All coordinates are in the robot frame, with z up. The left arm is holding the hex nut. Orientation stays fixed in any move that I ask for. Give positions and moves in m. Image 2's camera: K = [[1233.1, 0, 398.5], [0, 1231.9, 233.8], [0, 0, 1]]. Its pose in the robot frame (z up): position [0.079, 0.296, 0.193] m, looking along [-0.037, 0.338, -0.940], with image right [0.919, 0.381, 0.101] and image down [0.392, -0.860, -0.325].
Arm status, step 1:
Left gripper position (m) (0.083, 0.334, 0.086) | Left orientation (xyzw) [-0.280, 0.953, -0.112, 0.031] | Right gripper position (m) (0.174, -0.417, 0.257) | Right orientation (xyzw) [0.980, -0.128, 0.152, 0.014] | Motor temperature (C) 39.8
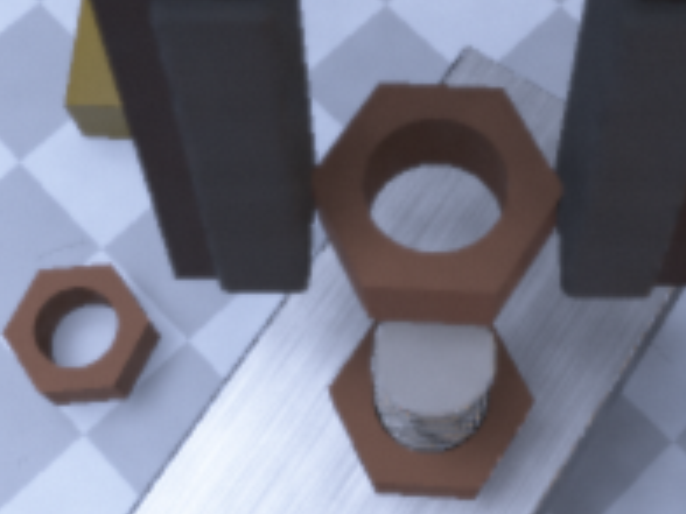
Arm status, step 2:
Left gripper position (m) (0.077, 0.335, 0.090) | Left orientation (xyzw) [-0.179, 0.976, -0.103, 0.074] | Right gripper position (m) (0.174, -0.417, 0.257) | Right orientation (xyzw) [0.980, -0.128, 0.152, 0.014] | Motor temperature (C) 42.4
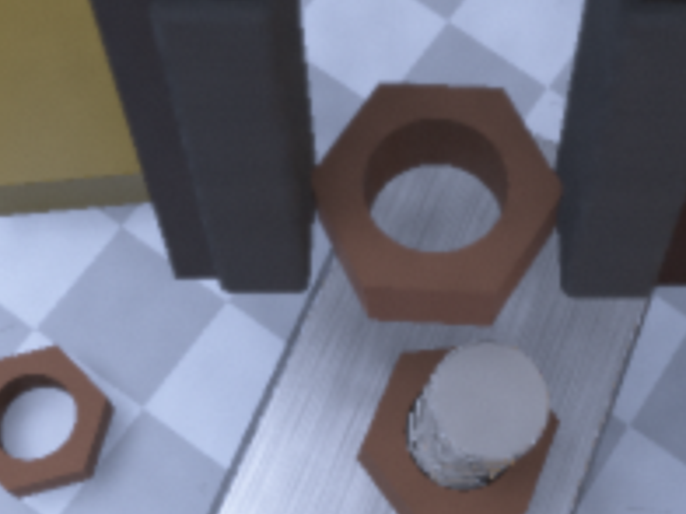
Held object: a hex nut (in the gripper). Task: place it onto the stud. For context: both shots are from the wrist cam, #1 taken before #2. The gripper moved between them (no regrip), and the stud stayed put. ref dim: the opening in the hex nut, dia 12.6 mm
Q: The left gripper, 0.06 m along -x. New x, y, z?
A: (0.017, 0.335, 0.090)
